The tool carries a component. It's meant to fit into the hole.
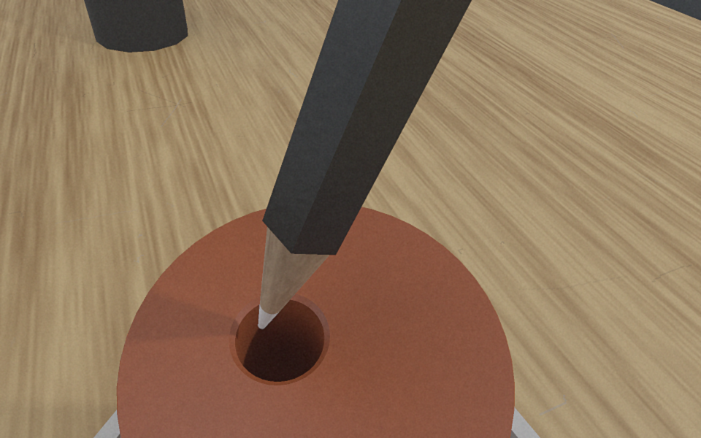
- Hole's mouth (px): (280, 335)
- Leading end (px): (261, 325)
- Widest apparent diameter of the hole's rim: 91 px
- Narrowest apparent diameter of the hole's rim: 82 px
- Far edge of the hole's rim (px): (275, 296)
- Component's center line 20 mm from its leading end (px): (312, 210)
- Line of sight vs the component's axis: 33 degrees
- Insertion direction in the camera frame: [-0.08, 0.62, 0.78]
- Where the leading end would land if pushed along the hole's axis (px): (262, 329)

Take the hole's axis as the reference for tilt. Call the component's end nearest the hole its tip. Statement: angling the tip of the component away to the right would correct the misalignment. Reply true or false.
true

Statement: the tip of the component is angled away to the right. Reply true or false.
false

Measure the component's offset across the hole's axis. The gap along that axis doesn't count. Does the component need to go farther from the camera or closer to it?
Closer to the camera, by 1.2 mm.

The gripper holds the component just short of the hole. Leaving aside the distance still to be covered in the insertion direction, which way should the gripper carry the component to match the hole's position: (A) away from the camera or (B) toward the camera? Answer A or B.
B

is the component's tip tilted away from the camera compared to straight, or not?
no

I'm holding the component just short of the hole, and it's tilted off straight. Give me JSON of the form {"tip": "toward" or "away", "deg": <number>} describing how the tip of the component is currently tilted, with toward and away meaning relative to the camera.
{"tip": "toward", "deg": 3}
